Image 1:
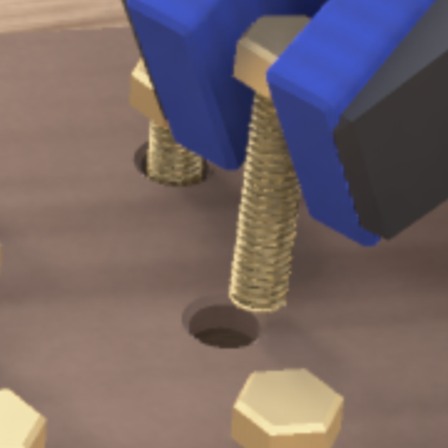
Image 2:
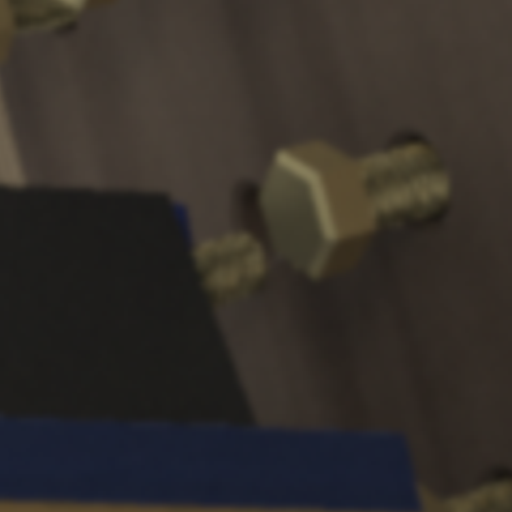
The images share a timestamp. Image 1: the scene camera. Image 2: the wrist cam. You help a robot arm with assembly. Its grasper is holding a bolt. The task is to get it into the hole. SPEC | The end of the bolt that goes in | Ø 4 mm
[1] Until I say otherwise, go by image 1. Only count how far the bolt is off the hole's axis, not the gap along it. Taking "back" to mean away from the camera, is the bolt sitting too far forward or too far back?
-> too far back

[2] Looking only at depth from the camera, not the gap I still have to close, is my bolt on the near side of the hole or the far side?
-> It's on the far side.

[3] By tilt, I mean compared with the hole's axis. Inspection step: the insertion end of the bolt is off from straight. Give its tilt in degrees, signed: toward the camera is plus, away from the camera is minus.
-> 6.4°

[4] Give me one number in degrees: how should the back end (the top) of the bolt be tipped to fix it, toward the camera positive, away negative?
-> +6.4°

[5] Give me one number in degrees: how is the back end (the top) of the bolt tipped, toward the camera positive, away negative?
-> -6.4°

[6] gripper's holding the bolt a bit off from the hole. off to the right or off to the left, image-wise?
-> to the right

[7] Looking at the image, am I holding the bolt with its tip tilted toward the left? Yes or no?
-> Yes
